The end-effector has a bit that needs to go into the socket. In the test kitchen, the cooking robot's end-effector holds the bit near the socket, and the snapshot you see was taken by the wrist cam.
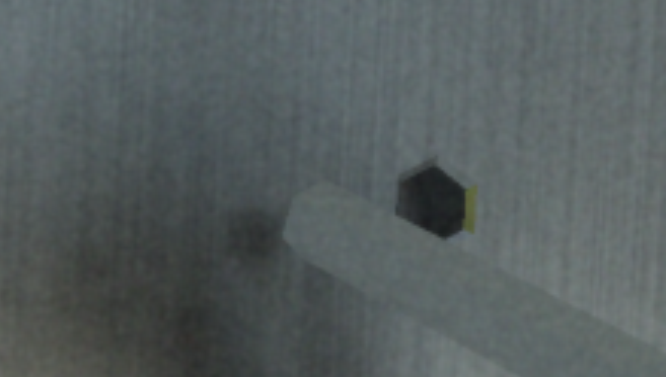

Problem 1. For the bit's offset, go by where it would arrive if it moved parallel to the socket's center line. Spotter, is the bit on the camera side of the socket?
Yes
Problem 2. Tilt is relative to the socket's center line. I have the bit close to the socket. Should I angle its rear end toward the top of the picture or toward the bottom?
Top
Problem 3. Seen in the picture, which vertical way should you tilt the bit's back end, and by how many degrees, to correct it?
Up, 28.1°
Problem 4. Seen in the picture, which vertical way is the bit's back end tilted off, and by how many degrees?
Down, 28.1°
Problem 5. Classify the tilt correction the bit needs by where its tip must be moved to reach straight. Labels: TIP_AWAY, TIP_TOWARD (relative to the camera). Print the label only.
TIP_AWAY
